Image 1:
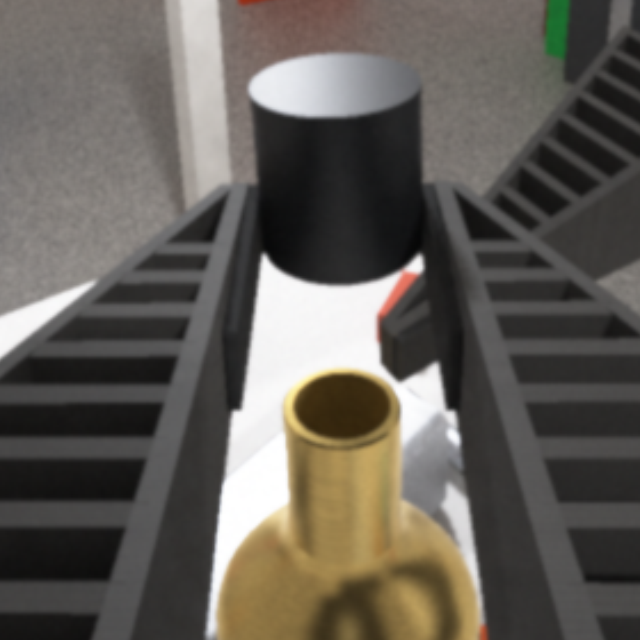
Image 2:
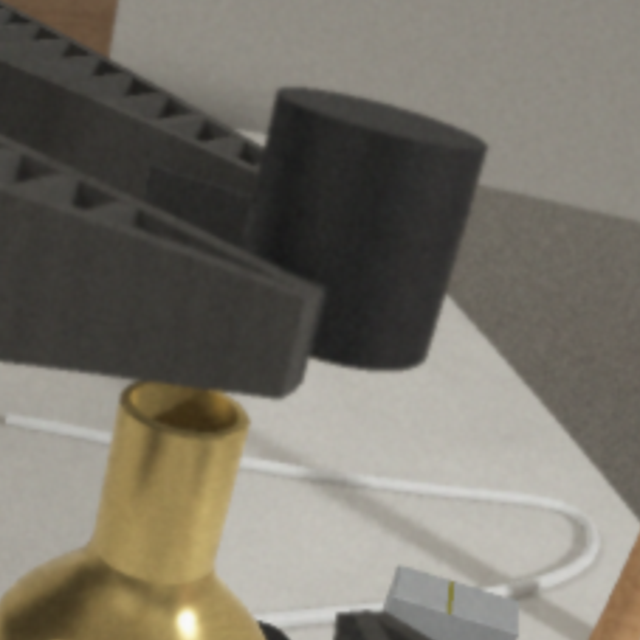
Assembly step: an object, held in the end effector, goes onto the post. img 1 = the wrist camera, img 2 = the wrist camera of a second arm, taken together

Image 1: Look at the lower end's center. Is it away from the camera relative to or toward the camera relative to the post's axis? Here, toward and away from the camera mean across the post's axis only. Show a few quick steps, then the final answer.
Image 1: lower end at (342, 242), post at (341, 404)
Image 2: lower end at (327, 329), post at (185, 406)
Let g be the gap along the axis, d the offset away from image 1's camera, and s the offset to the right in image 1
s ≈ 0.6 mm
In image 1 it looks 20.0 mm out along the axis: 0.76 g + 0.65 d = 20.0
In image 2 it looks 10.7 mm out along the axis: 0.91 g - 0.17 d - 0.38 s = 10.7
Solving: g = 14.6 mm, d = 13.7 mm
=> away
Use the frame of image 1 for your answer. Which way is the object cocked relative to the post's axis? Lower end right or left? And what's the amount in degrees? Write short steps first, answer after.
Lower end at (342, 242)
20 mm back along its center line: (336, 100)
If it were straight, that would be at (339, 100)
The difference has a component of 3.4 px left
At about 8.24 px/mm, that's 3.4 / 8.24 = 0.4 mm
Its back end leans asin(0.4 / 20) = 1° that way, so its lower end points right
=> right, 1 deg
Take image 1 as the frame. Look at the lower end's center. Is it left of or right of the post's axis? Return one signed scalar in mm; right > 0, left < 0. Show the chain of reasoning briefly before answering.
Lower end at (342, 242), post at (341, 404)
Gap along the axis ≈ 14.5 mm
Pushed straight on, it lands at (344, 334)
Its miss has a component of 4.5 px right
Scale that way ≈ 7.75 px/mm
Offset = 4.5 / 7.75 = 0.6 mm
=> 0.6
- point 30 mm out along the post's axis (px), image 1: (336, 187)
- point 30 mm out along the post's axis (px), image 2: (241, 143)
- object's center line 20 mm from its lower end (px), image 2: (377, 139)
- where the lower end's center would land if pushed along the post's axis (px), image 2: (294, 455)
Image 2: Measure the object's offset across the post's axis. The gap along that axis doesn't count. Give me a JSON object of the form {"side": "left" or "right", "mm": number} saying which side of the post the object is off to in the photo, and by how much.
{"side": "right", "mm": 12.6}
